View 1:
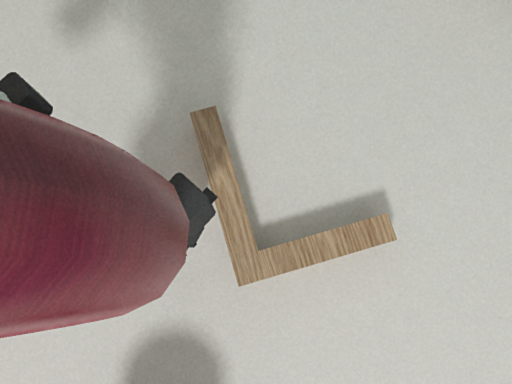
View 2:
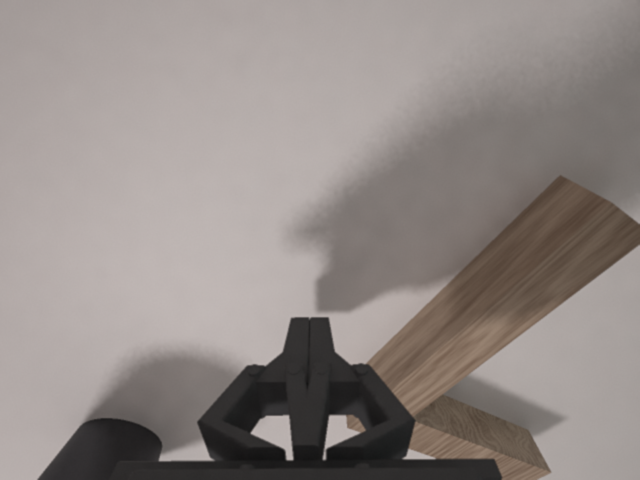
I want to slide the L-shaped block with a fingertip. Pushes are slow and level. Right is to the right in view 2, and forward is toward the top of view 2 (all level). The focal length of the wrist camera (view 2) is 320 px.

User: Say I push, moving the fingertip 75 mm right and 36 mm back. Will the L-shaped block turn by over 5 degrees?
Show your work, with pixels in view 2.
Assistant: The push goes from (310, 333) to (452, 380).
In view 2, it goes mostly right.
The center of mass is at (459, 381). Projected to the push's height, it's at (461, 385).
The push's line passes through the center of mass.
Pushing right, through the center of mass, slides it with almost no turn.
Answer: No.

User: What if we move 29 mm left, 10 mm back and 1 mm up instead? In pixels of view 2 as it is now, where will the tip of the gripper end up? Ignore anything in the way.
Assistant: (251, 349)
